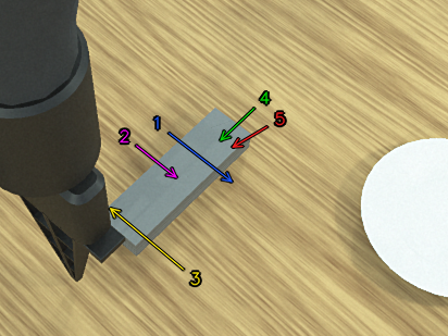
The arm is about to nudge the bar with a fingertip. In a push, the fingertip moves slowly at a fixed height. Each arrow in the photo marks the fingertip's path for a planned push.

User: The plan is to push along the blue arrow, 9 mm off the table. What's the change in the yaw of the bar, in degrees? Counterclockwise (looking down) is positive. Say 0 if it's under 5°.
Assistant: -43
